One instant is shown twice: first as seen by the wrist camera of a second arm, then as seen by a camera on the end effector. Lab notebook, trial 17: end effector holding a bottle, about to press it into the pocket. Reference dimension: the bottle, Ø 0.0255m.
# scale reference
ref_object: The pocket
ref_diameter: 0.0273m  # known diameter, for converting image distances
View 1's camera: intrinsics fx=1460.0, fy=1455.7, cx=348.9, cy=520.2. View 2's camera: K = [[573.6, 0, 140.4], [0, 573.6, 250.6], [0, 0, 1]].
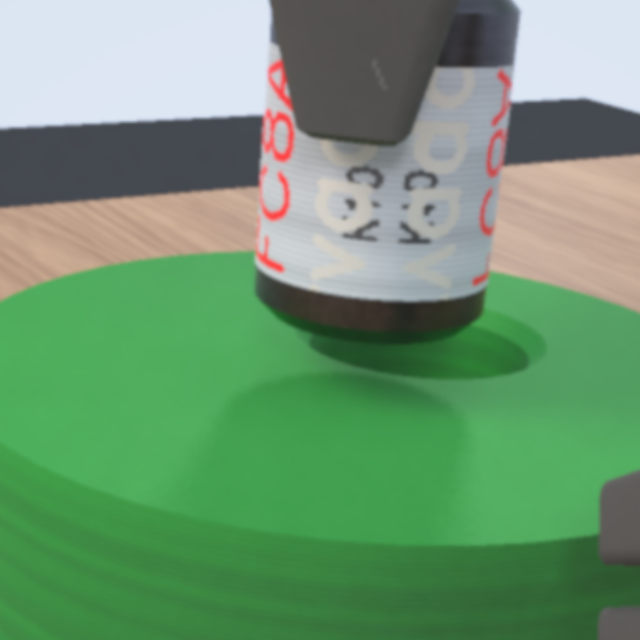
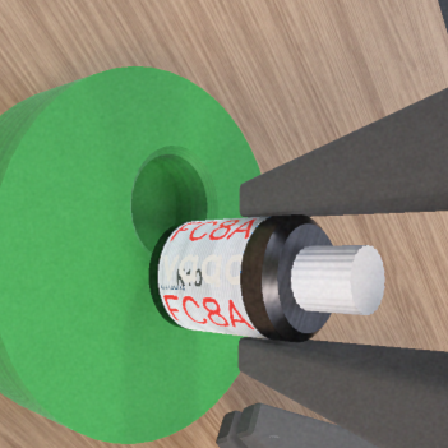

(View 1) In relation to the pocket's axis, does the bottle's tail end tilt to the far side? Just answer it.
Yes
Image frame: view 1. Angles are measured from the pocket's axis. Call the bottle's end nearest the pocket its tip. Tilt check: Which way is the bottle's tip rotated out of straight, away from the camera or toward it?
The tip is rotated 2° toward the camera.
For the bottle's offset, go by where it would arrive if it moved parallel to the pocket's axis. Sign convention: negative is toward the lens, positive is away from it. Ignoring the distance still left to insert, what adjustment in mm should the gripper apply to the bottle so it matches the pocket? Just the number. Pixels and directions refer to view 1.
16
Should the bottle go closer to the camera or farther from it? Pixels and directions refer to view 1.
Farther
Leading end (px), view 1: (367, 315)
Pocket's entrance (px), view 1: (420, 334)
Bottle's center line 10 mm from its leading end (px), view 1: (375, 226)
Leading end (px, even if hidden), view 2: (182, 274)
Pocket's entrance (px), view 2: (176, 206)
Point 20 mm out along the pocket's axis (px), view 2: (237, 204)
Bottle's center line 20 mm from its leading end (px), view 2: (247, 276)
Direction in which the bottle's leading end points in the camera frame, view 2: [-0.65, 0.01, 0.76]
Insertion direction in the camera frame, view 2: [-0.65, -0.03, 0.76]
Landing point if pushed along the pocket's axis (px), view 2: (162, 273)
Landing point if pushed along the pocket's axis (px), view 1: (362, 375)
